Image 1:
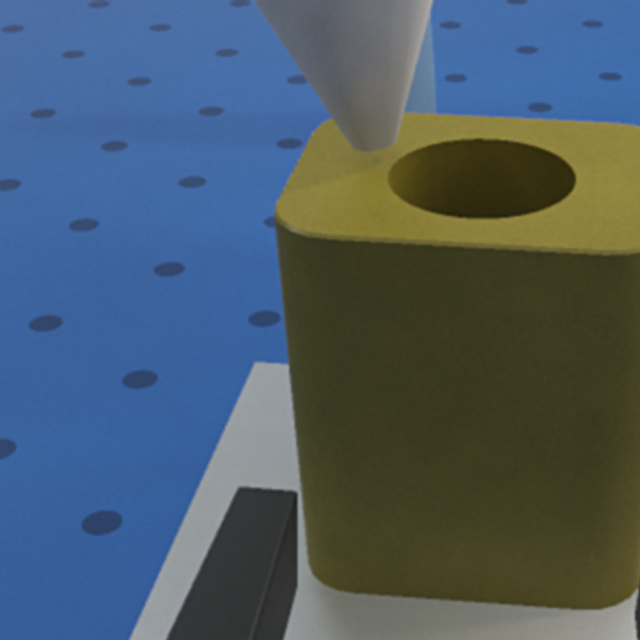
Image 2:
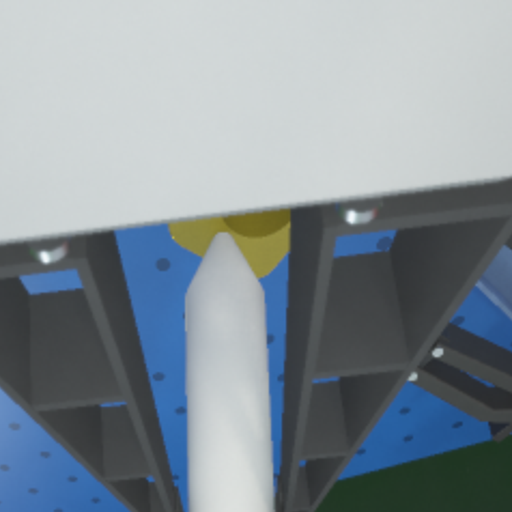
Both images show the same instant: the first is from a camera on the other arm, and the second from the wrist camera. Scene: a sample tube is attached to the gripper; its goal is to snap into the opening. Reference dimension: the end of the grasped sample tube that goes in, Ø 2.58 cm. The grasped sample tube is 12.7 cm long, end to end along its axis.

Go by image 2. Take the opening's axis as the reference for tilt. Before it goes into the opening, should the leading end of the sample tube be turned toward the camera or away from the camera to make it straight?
away
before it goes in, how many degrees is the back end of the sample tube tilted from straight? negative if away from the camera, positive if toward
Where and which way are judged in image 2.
-5°
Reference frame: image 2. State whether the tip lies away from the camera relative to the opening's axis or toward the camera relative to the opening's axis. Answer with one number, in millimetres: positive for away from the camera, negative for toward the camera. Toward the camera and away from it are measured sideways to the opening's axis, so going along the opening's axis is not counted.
8.9
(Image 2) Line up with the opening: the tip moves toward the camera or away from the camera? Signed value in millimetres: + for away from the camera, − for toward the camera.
-8.9
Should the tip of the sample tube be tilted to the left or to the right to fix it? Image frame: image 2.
The tip should be tilted to the left.
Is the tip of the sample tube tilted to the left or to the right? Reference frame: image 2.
The tip is tilted to the right.
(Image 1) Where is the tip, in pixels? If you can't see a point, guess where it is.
x=373, y=142
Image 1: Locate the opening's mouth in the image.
x=482, y=176
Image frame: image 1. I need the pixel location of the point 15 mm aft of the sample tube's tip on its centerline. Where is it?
x=355, y=36
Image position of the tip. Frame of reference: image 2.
x=222, y=240
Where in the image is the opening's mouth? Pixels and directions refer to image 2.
x=260, y=199
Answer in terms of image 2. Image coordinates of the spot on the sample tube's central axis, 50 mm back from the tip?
x=227, y=374
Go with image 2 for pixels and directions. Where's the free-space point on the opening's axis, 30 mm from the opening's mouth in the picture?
x=271, y=272
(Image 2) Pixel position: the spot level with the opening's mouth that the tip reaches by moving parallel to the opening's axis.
x=222, y=234
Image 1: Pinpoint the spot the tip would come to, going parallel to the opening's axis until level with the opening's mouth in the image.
x=374, y=159
